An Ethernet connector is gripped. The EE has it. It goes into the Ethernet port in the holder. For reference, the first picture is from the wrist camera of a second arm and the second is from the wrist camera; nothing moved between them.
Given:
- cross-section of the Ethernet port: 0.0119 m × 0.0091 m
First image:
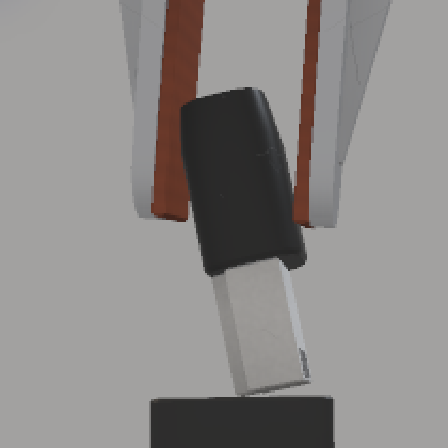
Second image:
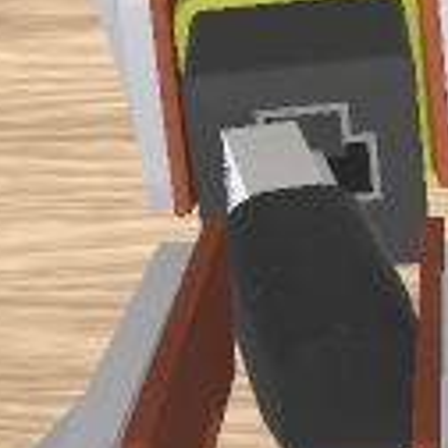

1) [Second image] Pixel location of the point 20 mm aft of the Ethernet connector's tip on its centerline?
(307, 291)
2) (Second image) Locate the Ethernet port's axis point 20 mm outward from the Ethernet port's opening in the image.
(312, 284)
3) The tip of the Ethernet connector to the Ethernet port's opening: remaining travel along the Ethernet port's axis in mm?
1 mm
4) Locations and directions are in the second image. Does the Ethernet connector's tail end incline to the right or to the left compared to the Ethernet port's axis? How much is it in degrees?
11.0° right
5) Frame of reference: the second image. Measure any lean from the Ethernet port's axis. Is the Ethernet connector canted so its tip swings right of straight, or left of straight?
Left
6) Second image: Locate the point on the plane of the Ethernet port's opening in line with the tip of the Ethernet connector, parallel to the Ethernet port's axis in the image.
(262, 176)
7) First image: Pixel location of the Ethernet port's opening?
(248, 397)
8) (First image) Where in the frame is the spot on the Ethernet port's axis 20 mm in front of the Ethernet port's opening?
(246, 236)
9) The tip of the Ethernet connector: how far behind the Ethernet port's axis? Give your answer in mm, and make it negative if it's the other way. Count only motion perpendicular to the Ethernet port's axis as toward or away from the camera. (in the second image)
0
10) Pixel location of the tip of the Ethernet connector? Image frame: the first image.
(282, 387)
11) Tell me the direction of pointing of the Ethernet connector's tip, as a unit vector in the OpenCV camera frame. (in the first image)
[0.20, 0.98, 0.01]
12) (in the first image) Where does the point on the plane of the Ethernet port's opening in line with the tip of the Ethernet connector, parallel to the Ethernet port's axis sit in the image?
(282, 396)
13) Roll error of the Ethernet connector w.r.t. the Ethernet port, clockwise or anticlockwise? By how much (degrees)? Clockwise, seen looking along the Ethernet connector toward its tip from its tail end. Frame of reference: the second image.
3.8° clockwise
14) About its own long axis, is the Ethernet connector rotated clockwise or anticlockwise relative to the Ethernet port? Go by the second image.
Clockwise
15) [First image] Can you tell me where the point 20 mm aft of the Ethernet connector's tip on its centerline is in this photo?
(250, 230)
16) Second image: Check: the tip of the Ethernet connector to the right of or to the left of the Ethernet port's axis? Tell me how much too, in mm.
4 mm left
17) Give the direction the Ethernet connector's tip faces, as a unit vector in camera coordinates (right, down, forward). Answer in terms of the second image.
[-0.28, -0.41, 0.87]
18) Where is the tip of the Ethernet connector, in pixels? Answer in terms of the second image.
(262, 182)
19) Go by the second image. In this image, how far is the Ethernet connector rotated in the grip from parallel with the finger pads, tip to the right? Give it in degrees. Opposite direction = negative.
-16.2
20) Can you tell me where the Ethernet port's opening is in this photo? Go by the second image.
(308, 173)
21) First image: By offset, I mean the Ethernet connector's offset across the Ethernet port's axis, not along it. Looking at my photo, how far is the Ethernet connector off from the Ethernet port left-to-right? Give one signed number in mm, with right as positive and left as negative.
+4 mm
